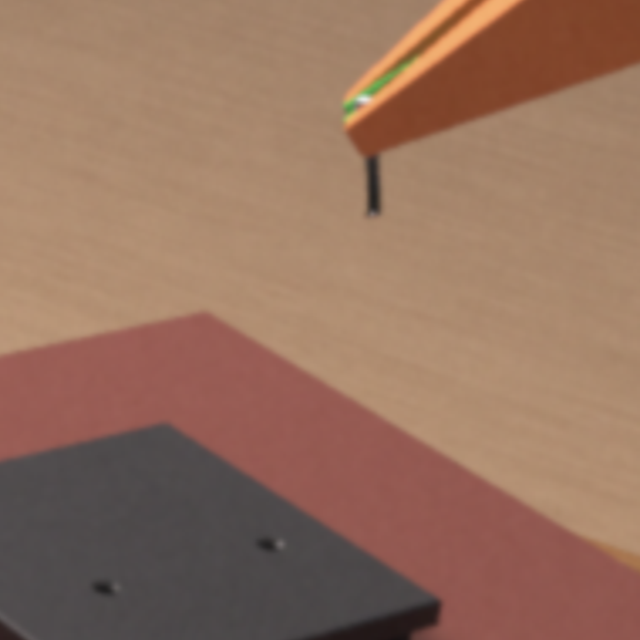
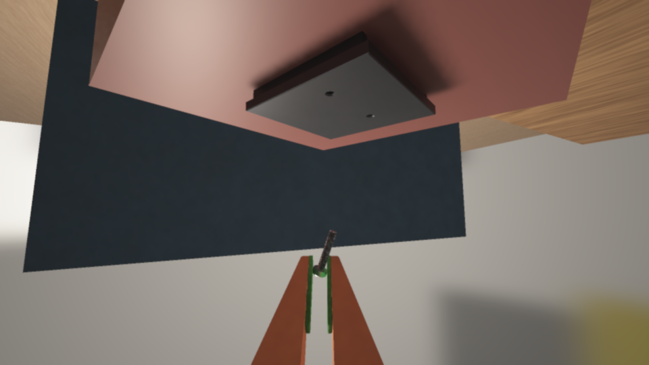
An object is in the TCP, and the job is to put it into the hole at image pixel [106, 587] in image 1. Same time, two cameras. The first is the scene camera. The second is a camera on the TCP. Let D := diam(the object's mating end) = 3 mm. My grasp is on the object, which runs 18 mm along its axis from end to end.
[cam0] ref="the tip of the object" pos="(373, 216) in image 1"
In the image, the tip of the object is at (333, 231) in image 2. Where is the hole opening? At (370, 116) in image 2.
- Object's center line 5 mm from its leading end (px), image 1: (373, 183)
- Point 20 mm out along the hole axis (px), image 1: (120, 474)
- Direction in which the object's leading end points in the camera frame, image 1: [0.04, 0.97, 0.26]
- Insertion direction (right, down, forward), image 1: [-0.08, 0.82, 0.56]
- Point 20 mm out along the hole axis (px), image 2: (371, 152)
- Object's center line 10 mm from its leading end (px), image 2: (325, 255)
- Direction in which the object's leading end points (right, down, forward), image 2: [0.32, -0.95, -0.05]
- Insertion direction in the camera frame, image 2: [0.00, -0.99, 0.11]
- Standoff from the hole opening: 59 mm
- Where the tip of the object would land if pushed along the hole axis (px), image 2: (332, 85)
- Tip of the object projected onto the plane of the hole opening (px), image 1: (316, 552)
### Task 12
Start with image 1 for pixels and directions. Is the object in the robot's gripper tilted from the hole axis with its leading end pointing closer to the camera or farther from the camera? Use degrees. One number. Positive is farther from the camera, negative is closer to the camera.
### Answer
-18
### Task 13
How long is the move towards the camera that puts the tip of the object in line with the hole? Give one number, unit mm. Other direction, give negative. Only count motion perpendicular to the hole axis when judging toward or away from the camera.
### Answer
23
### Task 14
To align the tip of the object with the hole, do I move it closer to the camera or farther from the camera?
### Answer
Closer
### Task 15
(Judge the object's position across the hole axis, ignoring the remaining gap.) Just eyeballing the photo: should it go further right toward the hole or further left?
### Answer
It should go further left.
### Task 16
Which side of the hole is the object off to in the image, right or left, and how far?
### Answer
Right, 33 mm
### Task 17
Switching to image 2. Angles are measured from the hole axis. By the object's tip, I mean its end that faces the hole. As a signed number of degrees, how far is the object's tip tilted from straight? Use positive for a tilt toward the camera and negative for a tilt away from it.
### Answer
+7°
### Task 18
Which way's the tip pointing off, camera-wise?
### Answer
Toward the camera.
